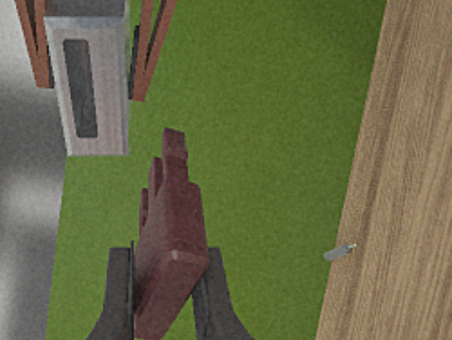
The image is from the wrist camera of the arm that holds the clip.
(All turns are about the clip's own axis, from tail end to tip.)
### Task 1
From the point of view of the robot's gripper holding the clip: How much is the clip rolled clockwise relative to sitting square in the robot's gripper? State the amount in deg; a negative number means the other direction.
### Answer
17.6
